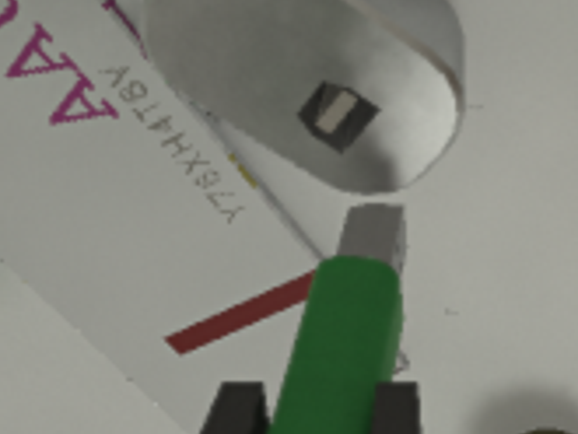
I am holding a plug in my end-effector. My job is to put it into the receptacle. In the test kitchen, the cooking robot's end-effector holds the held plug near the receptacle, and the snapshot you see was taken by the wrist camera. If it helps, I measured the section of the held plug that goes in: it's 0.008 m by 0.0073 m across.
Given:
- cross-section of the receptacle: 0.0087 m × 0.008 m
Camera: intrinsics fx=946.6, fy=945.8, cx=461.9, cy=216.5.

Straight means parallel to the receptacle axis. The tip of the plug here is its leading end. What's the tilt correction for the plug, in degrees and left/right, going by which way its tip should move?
4° left
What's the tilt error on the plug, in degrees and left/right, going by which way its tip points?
4° right
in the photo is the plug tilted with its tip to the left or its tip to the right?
right
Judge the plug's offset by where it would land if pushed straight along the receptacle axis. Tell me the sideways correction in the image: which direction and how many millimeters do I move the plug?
Left, 7.7 mm
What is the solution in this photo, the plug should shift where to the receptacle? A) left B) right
A
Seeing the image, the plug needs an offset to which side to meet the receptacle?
The left
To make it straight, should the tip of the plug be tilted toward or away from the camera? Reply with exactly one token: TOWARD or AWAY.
AWAY
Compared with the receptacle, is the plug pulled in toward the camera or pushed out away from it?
Pushed out
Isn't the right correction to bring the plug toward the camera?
Yes
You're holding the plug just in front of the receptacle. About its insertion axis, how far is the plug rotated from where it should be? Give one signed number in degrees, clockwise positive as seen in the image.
-39°
